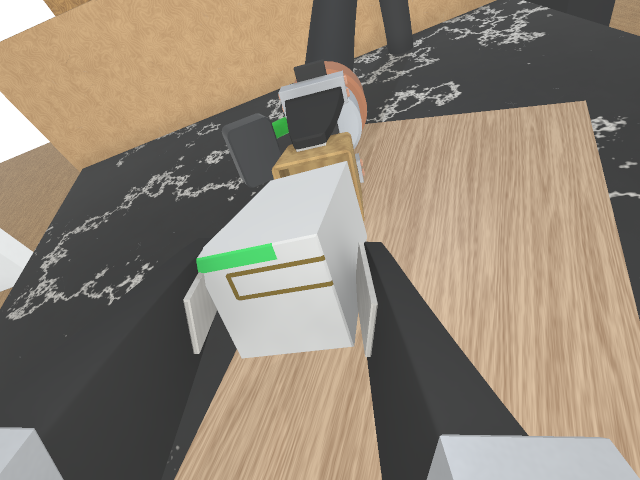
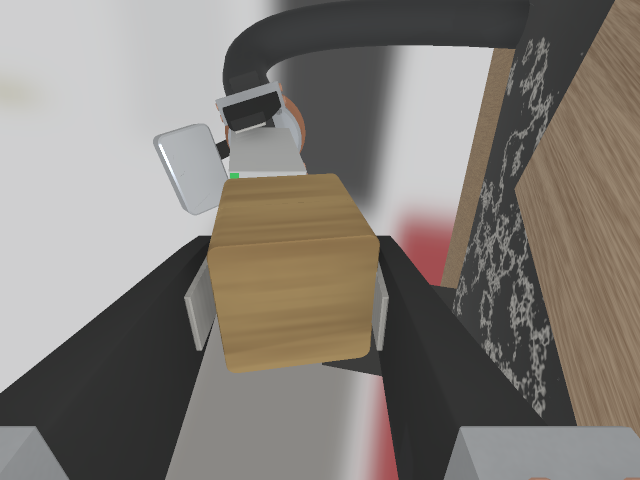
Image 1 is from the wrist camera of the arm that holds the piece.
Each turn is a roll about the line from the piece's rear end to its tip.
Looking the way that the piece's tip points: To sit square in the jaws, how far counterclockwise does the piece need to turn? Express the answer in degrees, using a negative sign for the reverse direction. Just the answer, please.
-18
